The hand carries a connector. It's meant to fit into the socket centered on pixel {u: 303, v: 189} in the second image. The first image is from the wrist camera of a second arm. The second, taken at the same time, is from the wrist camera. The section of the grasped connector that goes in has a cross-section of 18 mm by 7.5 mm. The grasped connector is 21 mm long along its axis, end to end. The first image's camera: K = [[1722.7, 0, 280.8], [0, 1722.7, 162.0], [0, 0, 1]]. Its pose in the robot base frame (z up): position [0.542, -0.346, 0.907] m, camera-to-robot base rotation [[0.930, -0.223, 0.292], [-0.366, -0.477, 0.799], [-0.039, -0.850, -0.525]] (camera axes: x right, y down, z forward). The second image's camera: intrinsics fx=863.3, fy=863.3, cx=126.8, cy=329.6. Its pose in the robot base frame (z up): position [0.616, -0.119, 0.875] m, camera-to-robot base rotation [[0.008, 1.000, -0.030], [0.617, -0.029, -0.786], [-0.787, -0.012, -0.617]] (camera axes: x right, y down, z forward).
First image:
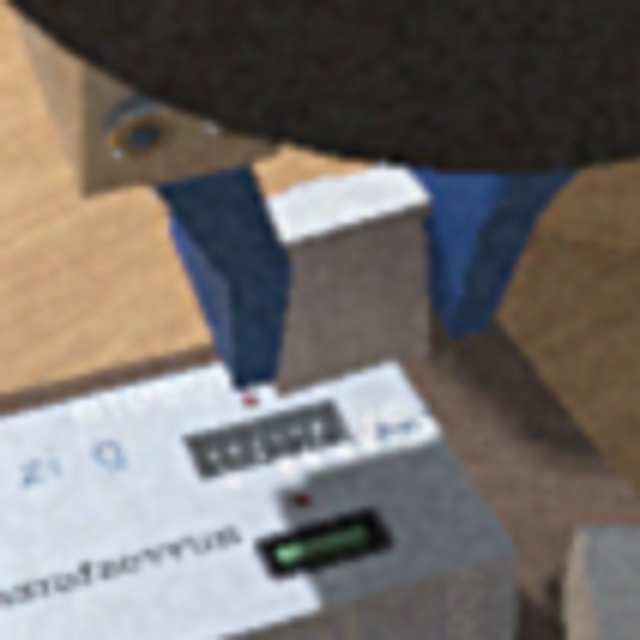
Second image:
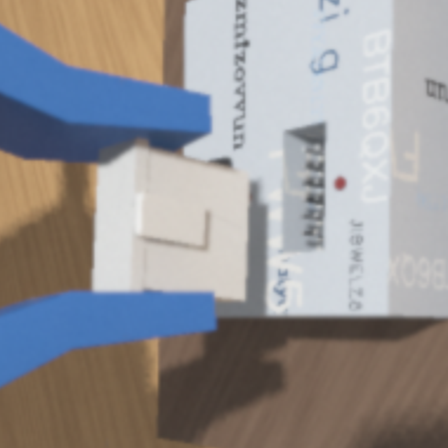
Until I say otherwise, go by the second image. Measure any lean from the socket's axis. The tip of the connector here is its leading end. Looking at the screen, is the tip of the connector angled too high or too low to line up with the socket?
Too low
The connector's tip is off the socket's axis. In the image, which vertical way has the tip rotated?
Down
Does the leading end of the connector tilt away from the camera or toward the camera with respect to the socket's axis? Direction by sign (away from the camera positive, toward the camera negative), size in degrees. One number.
-1
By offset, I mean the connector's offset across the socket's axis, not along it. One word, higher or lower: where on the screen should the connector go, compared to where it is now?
higher
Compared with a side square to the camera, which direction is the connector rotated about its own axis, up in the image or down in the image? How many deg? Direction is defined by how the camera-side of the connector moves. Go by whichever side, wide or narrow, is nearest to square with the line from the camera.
13° up
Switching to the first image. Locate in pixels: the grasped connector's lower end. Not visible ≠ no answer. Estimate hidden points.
(341,357)
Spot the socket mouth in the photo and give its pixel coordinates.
(268,438)
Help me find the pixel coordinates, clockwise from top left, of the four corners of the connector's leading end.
(254,361), (402,315), (429,353), (278,401)
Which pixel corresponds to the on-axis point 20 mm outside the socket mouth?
(260,297)
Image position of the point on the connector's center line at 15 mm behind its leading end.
(332,248)
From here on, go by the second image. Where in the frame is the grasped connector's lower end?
(229,238)
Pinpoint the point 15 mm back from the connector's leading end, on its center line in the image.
(148,224)
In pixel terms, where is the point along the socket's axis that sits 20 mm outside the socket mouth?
(204,172)
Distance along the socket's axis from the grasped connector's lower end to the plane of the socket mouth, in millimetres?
11.8 mm
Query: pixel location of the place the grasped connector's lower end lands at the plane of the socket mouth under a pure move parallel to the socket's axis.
(285,244)
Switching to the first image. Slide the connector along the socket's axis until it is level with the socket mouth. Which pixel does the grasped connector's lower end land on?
(344,438)
